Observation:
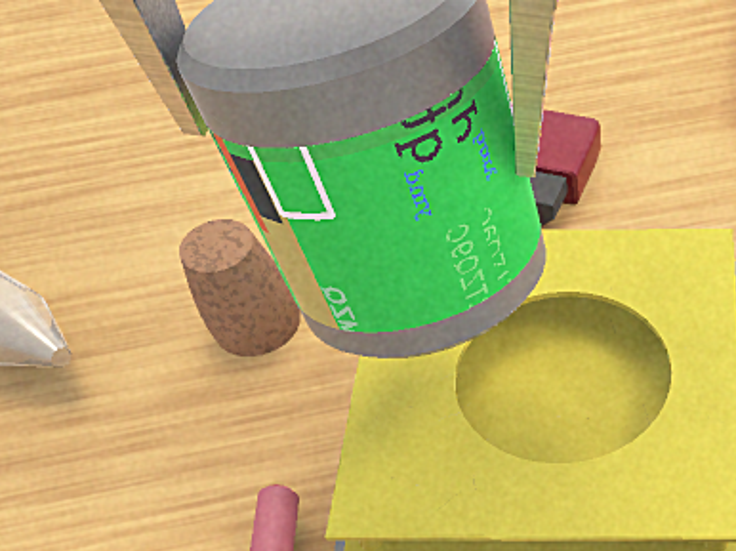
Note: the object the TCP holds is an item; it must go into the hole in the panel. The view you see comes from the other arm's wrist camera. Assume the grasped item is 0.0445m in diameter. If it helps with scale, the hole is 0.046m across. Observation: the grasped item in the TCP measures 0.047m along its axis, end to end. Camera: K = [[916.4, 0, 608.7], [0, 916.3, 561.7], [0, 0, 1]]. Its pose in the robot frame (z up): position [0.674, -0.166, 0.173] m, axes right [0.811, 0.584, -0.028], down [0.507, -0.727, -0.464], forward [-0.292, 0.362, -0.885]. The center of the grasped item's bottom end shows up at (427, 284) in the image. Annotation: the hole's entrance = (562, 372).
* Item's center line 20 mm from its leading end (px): (389, 180)
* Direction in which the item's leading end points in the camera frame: [0.16, 0.61, 0.77]
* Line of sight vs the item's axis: 58°
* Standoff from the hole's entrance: 31.0 mm
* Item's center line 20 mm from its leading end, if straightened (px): (402, 193)
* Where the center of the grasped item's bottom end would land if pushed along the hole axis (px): (457, 392)
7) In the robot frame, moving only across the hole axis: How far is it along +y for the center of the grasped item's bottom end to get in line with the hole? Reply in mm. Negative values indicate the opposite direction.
+16.7
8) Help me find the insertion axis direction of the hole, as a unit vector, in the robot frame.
[0.00, 0.00, -1.00]
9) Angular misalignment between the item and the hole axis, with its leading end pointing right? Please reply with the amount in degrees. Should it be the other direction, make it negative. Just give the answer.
+5
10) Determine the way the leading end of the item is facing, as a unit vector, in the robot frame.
[0.21, -0.07, -0.97]
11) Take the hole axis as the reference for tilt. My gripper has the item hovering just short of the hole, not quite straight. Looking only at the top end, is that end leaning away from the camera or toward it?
Away from the camera.
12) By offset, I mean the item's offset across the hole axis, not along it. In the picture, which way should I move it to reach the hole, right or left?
right
